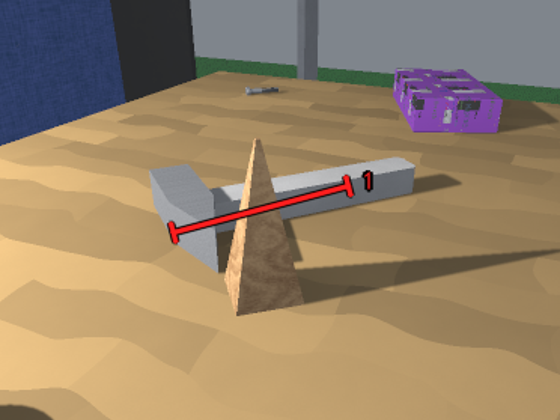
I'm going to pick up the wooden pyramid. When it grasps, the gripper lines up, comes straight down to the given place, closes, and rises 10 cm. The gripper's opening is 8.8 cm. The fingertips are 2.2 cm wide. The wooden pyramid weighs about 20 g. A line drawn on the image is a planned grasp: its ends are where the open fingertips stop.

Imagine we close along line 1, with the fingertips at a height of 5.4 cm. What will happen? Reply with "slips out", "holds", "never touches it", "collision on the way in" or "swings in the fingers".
slips out
